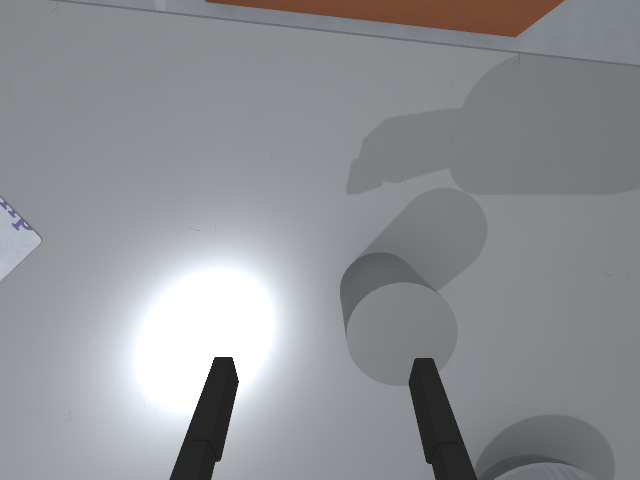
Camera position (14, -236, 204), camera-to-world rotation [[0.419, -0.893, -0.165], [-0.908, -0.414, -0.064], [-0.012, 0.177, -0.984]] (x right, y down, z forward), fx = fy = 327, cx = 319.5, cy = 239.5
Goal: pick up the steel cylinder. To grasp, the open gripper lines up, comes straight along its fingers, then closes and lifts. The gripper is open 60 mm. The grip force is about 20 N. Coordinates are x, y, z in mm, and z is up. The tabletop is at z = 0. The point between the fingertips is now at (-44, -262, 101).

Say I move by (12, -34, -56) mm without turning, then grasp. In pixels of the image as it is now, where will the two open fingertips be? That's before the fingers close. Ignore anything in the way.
(334, 313) and (451, 313)

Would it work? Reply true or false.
true

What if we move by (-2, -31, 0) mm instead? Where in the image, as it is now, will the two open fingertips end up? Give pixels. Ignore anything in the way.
(314, 408) and (486, 409)

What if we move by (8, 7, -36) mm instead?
(249, 303) and (383, 304)

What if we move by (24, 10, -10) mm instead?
(243, 288) and (410, 288)
